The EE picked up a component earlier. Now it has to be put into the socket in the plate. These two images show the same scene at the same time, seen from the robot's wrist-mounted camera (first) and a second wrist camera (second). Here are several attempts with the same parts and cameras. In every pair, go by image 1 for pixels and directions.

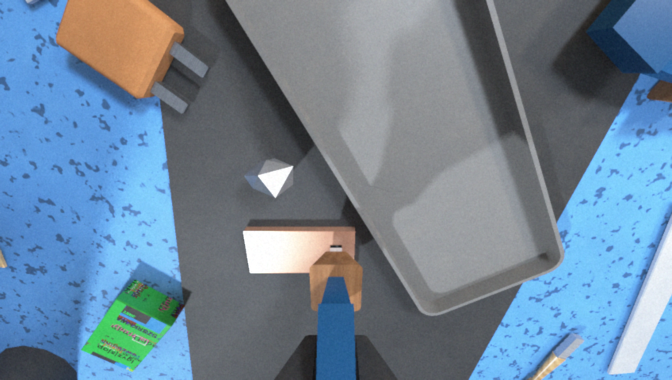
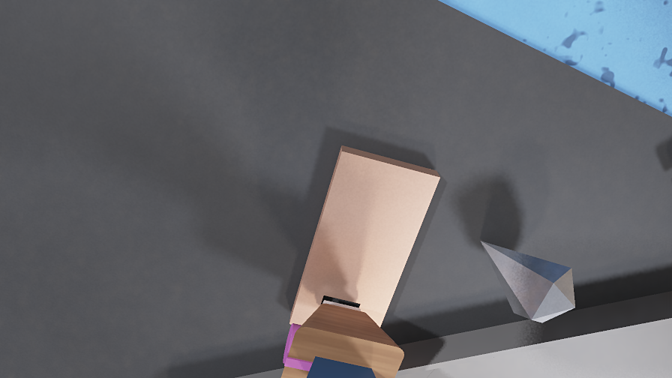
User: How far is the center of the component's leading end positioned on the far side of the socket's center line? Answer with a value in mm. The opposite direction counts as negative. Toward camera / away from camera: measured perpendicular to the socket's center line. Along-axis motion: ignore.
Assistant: 0.0
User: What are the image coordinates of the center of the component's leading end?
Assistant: [335, 255]
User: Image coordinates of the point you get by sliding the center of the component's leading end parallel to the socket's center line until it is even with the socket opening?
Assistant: [335, 253]
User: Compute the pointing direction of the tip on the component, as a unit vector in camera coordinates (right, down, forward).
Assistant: [0.00, -0.41, 0.91]
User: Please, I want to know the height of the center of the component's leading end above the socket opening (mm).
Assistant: 2.3 mm

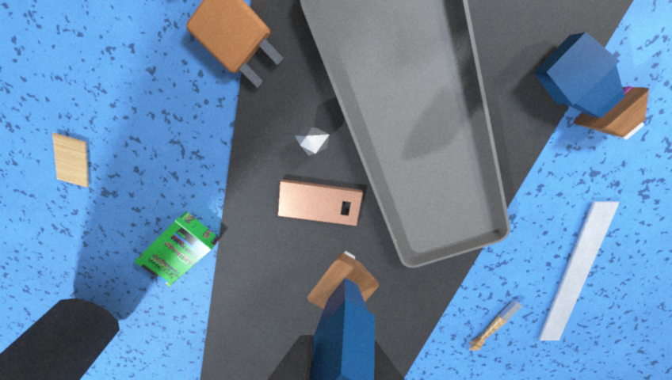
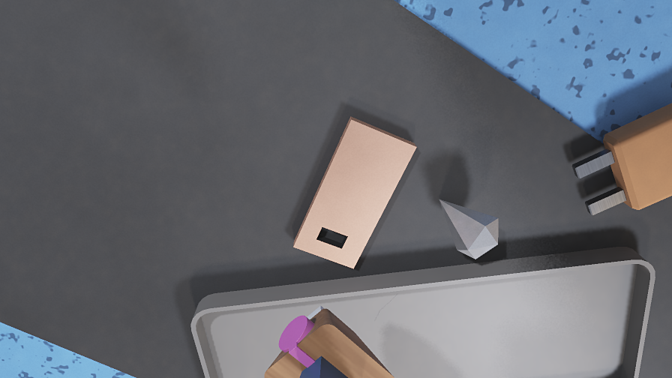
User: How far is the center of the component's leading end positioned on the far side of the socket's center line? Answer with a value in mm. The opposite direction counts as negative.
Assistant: 4.1
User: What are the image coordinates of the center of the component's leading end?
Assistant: [344, 260]
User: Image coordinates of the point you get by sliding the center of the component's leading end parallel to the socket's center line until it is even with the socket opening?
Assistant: [344, 212]
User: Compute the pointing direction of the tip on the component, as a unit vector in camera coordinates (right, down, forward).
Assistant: [0.07, -0.35, 0.93]
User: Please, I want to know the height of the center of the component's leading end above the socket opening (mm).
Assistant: 67.2 mm

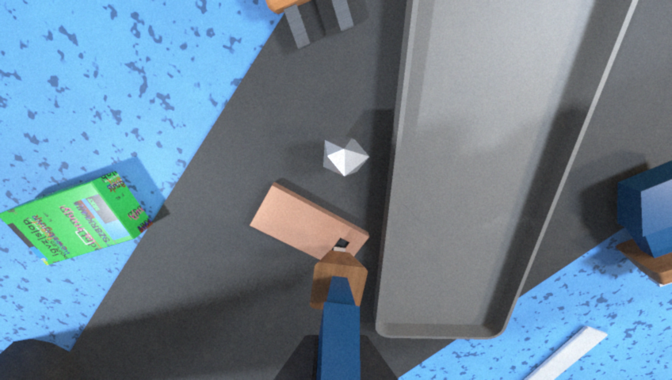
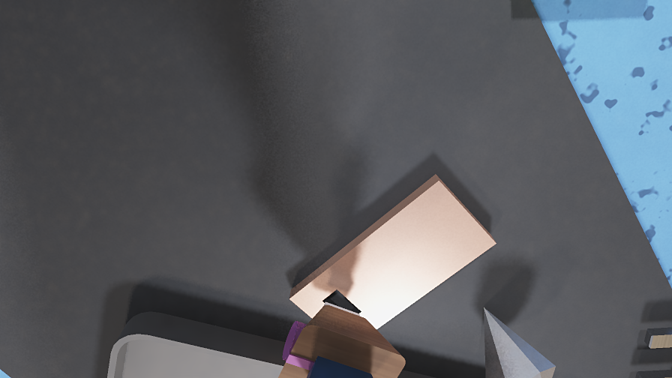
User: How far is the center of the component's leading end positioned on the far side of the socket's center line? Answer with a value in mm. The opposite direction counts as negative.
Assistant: 1.6
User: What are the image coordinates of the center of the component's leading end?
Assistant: [338, 255]
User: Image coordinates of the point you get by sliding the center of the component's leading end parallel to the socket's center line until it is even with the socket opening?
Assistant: [338, 249]
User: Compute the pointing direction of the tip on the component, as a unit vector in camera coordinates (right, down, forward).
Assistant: [0.02, -0.41, 0.91]
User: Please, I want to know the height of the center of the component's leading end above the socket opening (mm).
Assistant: 6.8 mm

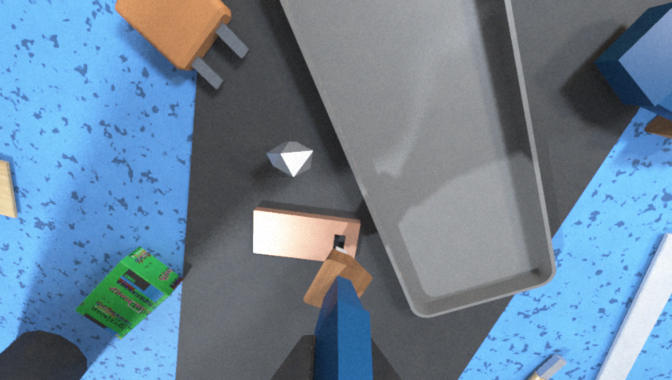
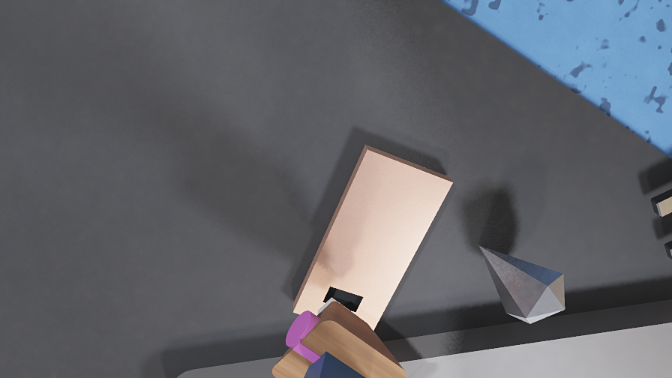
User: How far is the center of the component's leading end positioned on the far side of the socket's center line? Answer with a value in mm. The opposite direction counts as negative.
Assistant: 2.7
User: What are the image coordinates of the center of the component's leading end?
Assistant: [336, 255]
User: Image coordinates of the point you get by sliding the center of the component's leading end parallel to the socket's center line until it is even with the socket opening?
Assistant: [337, 246]
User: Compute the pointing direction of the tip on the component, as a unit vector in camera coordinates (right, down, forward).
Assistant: [0.00, -0.41, 0.91]
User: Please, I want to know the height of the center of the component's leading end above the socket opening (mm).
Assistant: 10.4 mm

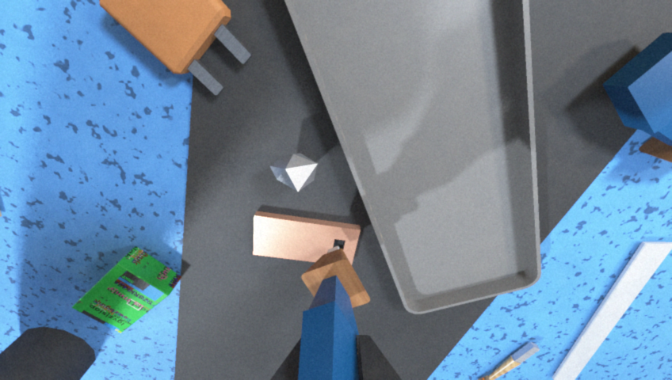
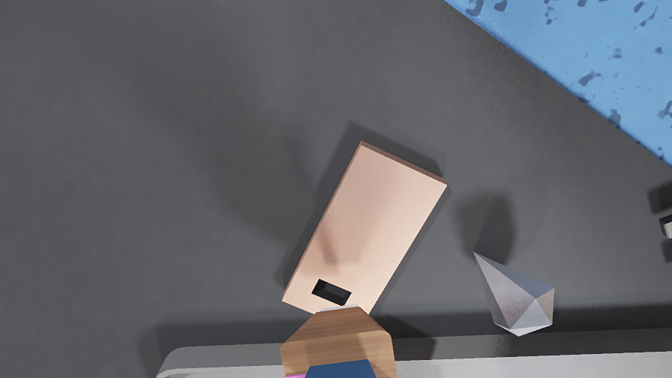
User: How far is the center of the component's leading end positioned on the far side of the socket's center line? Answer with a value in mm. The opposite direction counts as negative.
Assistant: -4.0
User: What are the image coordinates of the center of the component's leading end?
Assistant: [337, 255]
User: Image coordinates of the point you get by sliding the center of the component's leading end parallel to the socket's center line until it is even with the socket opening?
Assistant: [337, 243]
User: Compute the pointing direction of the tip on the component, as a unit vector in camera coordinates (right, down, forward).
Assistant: [0.02, -0.42, 0.91]
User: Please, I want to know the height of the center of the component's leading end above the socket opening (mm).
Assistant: 12.2 mm
